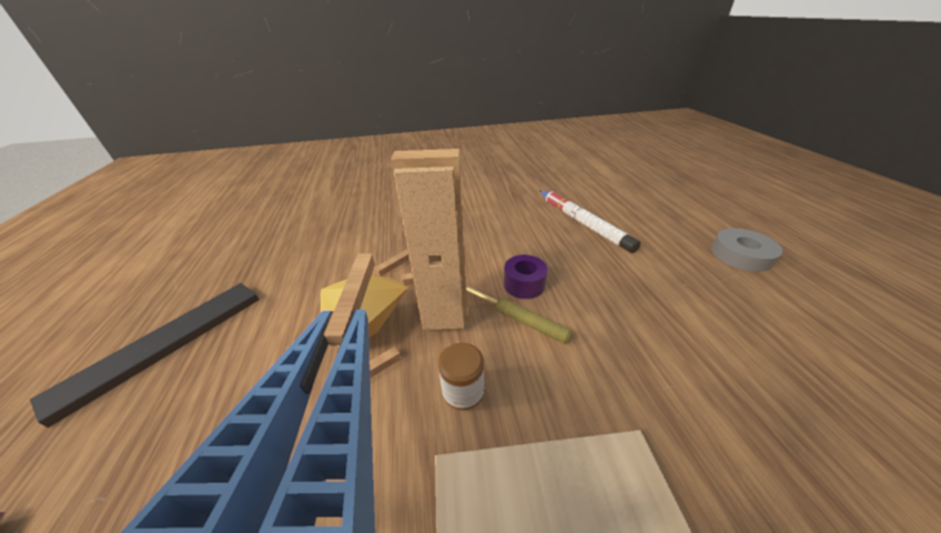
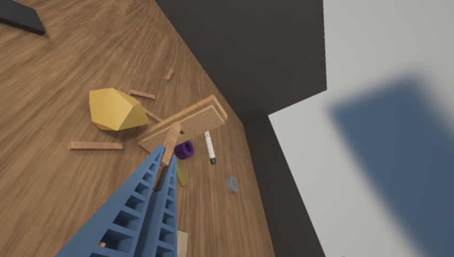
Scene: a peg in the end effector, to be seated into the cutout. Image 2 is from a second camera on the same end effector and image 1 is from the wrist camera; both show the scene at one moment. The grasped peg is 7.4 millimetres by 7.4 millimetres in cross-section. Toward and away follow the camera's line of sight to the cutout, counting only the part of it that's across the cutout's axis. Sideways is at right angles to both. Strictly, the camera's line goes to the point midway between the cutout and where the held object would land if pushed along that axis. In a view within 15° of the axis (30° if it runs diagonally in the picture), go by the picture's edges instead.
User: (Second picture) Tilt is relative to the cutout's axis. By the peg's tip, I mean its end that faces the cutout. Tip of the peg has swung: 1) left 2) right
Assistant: 2
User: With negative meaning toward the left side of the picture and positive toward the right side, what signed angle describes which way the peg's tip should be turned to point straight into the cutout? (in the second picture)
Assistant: -2°
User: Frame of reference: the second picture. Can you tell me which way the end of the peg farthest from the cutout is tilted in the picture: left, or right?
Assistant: Left
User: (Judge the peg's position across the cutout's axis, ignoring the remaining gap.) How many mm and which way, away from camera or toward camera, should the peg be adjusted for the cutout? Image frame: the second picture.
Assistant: 39.9 mm away from the camera.
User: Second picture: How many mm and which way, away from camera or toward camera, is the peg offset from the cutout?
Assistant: 39.9 mm toward the camera.
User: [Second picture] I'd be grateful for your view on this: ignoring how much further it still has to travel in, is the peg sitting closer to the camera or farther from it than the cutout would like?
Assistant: closer
